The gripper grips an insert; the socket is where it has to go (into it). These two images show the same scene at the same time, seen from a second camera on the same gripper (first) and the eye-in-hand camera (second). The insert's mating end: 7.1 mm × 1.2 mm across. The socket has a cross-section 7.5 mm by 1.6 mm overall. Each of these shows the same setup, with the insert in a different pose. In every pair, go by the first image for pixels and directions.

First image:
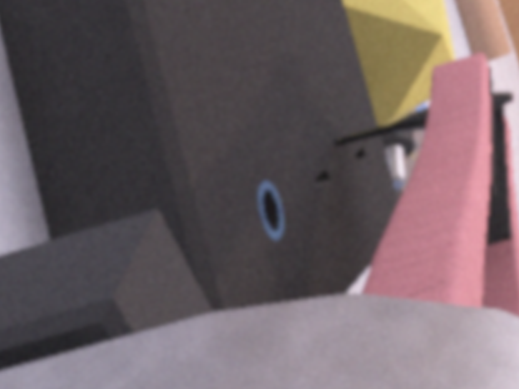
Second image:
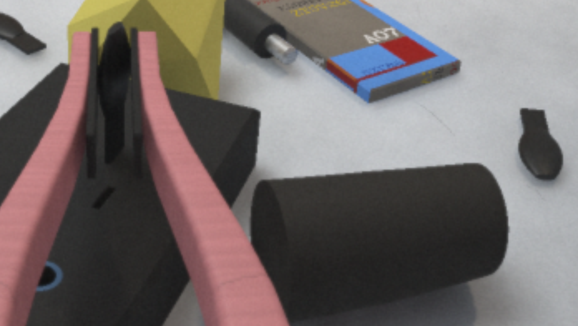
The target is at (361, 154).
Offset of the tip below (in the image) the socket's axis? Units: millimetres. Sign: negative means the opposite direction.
-3.4

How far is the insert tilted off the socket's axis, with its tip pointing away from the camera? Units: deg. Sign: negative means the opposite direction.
+2

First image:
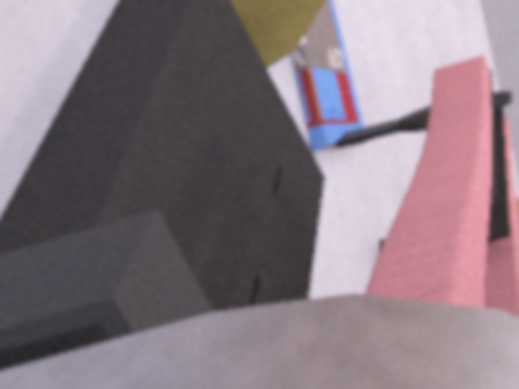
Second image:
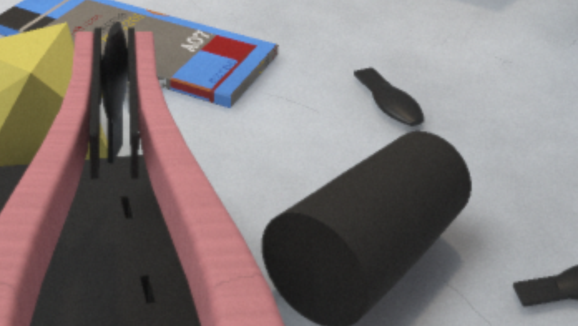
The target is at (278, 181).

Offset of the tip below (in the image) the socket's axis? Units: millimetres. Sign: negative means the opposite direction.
-3.8

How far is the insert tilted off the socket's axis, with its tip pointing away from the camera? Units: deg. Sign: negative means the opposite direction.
+3

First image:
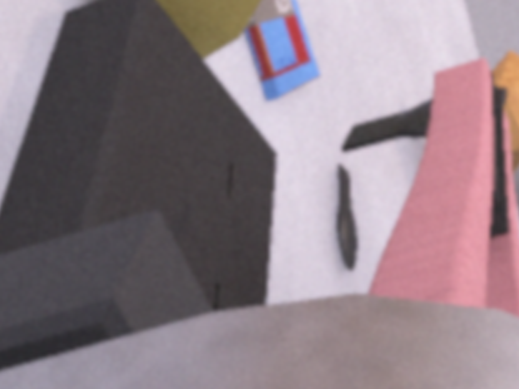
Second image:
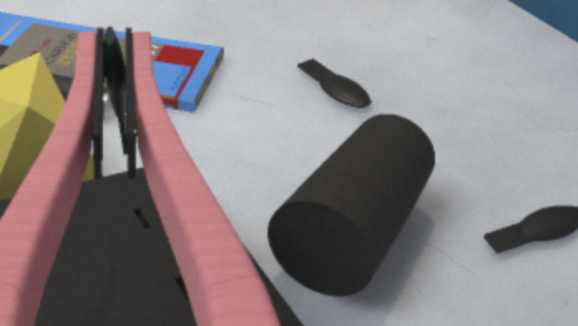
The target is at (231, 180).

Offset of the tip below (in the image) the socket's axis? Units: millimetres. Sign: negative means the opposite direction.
-0.8

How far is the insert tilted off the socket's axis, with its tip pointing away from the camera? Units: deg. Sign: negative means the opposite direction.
+12

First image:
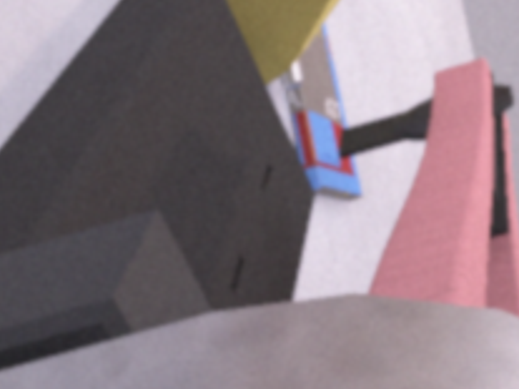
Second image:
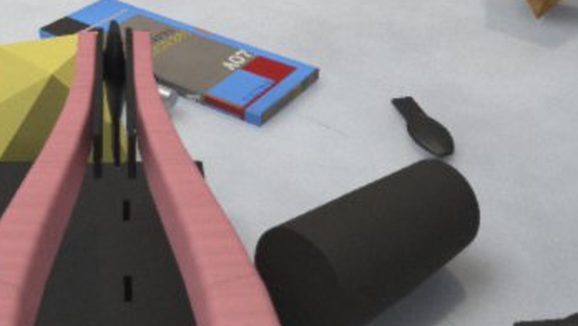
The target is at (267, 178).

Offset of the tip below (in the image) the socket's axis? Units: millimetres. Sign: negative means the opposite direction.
-1.8

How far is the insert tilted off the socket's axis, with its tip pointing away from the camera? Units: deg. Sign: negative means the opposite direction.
+2
